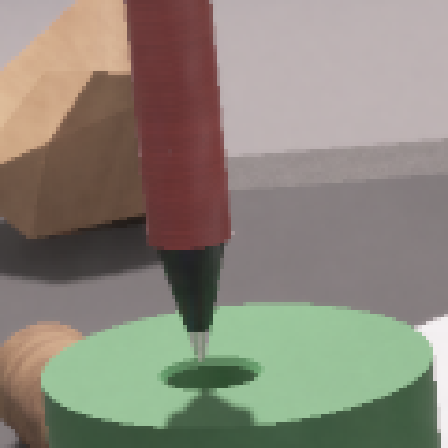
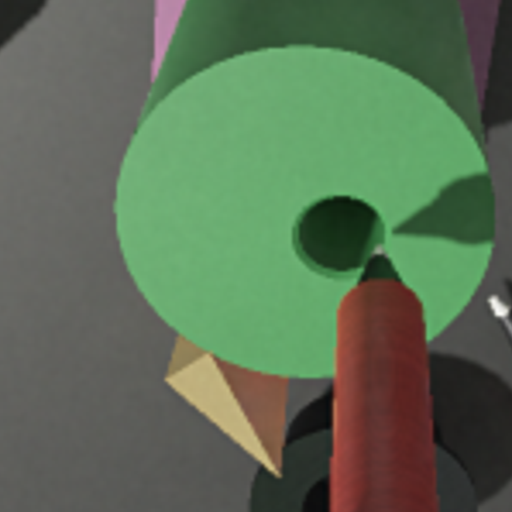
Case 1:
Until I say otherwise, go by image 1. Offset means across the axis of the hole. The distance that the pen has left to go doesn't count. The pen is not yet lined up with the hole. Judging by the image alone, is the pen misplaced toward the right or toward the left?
Toward the left
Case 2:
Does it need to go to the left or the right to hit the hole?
right
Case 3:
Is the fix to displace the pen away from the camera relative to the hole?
Yes
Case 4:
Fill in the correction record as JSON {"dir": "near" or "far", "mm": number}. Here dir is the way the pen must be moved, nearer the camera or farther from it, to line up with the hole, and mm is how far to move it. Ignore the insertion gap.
{"dir": "far", "mm": 4.7}
